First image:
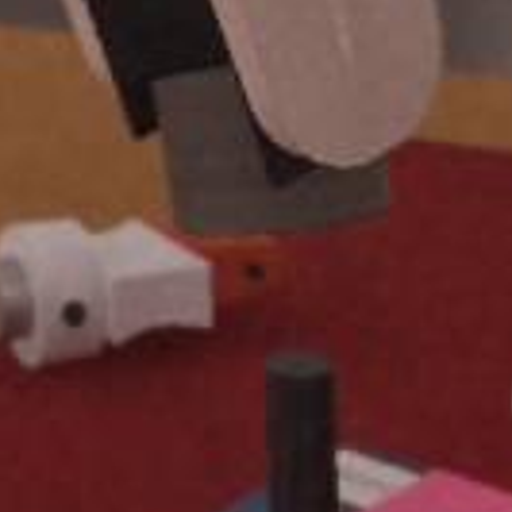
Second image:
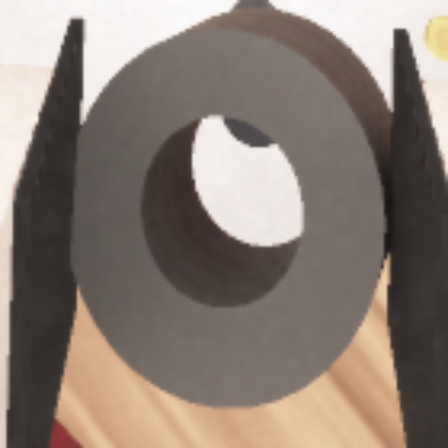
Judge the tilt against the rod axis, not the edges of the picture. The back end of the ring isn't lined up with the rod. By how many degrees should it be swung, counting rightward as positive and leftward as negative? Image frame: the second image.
+11°

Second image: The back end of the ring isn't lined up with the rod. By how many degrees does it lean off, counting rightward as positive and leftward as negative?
-11°

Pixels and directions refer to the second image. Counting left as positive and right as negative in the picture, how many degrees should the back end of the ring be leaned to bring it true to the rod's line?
-11°

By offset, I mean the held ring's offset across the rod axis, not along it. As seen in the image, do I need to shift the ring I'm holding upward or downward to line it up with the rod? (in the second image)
upward
